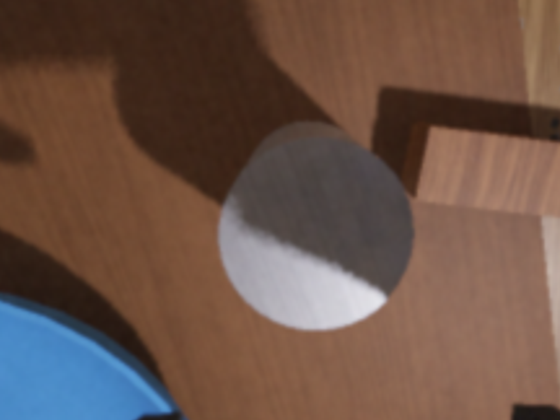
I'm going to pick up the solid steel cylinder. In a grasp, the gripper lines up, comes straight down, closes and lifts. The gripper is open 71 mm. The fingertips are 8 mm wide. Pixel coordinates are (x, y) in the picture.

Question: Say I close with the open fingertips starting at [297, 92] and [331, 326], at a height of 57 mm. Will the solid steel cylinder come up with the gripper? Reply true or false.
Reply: true
